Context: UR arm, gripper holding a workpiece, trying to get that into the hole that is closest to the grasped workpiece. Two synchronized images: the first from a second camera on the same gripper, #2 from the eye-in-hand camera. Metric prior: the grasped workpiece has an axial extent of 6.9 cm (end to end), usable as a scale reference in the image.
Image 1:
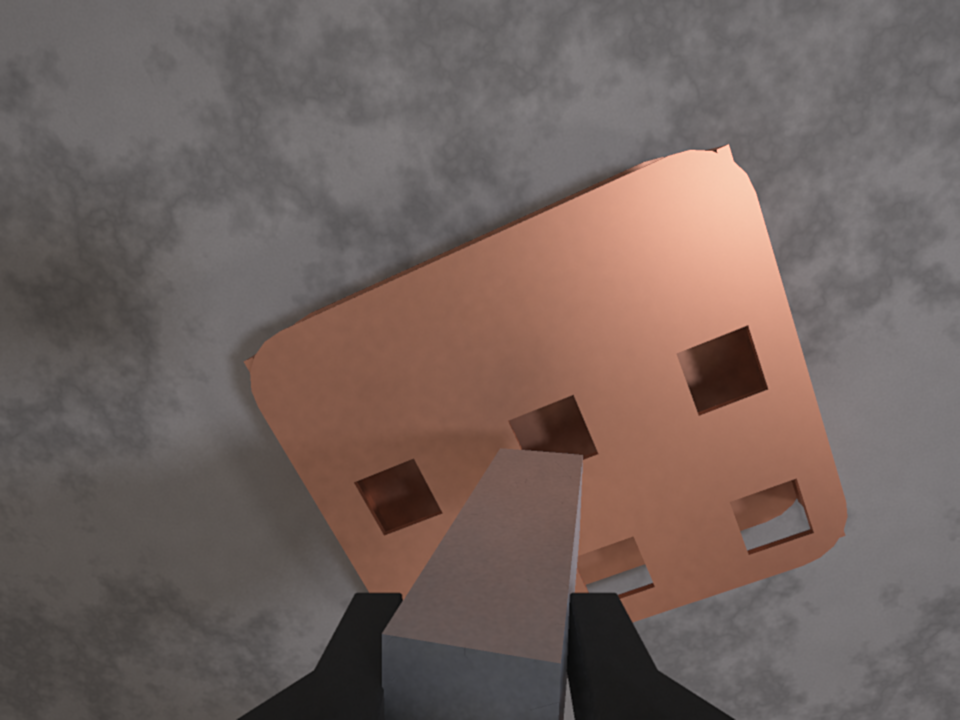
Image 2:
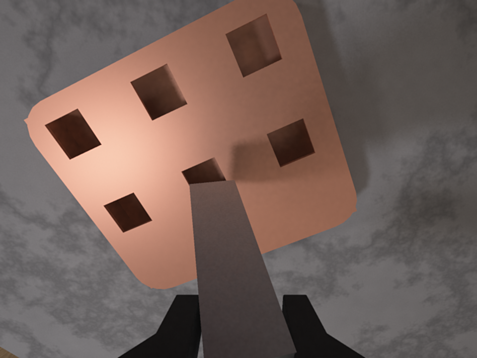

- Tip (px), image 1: (539, 491)
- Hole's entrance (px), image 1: (553, 437)
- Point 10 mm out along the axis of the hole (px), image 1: (557, 454)
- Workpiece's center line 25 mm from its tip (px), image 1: (524, 540)
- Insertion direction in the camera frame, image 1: [0.02, -0.28, 0.96]
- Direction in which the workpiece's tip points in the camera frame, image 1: [0.21, -0.11, 0.97]
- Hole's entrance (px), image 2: (206, 180)
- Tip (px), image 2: (213, 200)
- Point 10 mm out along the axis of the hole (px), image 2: (204, 187)
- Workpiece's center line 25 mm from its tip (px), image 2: (221, 240)
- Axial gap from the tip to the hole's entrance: 26.4 mm
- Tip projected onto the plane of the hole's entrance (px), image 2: (216, 177)
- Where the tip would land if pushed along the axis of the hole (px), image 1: (532, 441)
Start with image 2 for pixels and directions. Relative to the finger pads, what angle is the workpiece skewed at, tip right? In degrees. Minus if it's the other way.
-12.2
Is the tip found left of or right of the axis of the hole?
Right
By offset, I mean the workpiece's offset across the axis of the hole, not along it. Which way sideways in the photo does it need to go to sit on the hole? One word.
left
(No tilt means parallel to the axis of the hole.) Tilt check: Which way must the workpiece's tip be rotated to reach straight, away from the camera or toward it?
The tip must be rotated 6.6° away from the camera.
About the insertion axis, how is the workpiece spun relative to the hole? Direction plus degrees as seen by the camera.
CW 24.0°
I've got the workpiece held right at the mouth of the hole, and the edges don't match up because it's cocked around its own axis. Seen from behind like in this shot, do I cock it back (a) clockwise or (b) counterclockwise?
b
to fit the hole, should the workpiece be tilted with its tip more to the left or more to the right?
right
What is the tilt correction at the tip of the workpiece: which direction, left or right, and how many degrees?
Right, 12.9°
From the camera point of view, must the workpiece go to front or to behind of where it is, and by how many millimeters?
To behind, 2.7 mm
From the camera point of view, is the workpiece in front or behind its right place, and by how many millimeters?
In front, 2.7 mm
